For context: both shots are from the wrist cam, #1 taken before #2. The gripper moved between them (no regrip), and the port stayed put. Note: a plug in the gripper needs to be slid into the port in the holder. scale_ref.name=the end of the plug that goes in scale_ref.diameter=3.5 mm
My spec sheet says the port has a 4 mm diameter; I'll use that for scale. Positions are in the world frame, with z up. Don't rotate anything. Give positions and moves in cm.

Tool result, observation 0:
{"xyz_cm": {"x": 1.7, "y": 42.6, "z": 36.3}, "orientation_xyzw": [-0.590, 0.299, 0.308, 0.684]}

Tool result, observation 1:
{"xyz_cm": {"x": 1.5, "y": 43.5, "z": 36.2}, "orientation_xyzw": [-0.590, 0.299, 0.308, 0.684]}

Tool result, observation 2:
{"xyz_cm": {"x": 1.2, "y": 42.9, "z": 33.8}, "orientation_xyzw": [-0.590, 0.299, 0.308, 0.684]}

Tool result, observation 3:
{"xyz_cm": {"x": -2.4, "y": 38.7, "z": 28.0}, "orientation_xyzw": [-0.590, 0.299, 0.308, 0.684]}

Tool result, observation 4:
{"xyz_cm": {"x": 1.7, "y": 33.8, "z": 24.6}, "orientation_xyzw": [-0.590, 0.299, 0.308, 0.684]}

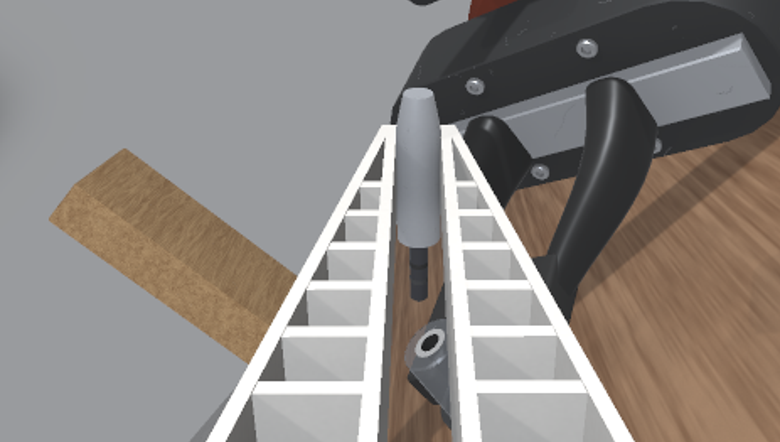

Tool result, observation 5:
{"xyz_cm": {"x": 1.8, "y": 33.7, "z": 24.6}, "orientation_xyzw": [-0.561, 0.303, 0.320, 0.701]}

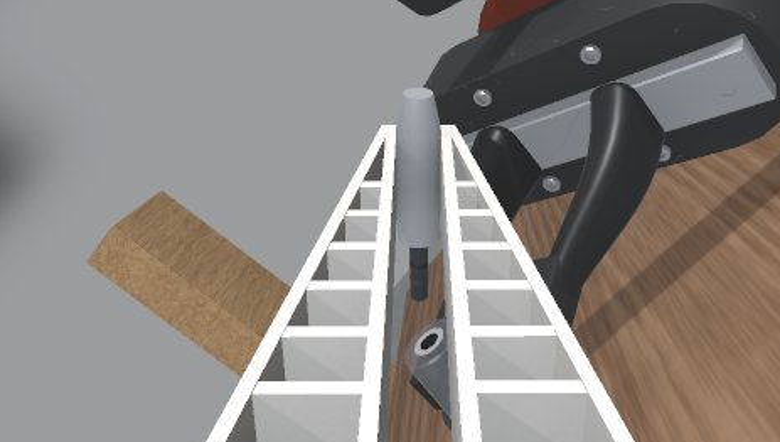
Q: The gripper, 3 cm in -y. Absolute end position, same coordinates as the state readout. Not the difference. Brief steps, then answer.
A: Now at {"x": 1.8, "y": 33.7, "z": 24.6}
Move by {"x": 0.0, "y": -3.0, "z": 0.0}
x: 1.8 + 0.0 = 1.8
y: 33.7 - 3.0 = 30.7
z: 24.6 + 0.0 = 24.6
Answer: {"x": 1.8, "y": 30.7, "z": 24.6}
